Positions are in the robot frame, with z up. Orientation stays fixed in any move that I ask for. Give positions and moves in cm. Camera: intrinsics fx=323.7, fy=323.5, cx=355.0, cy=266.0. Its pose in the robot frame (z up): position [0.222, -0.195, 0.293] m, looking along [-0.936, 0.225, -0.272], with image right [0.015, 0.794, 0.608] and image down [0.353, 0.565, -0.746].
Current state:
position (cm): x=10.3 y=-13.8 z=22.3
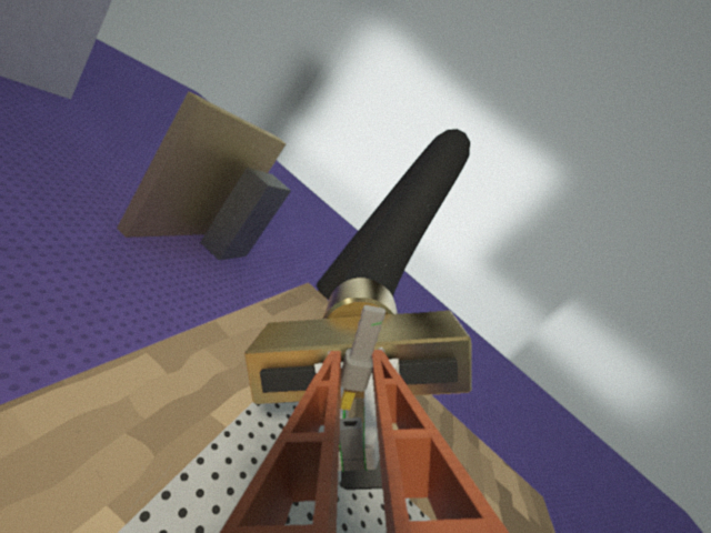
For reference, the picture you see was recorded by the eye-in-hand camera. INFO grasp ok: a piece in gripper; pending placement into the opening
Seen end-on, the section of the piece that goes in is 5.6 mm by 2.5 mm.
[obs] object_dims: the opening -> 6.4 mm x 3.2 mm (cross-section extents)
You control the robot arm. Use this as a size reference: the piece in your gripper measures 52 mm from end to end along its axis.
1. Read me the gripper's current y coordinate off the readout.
-13.8
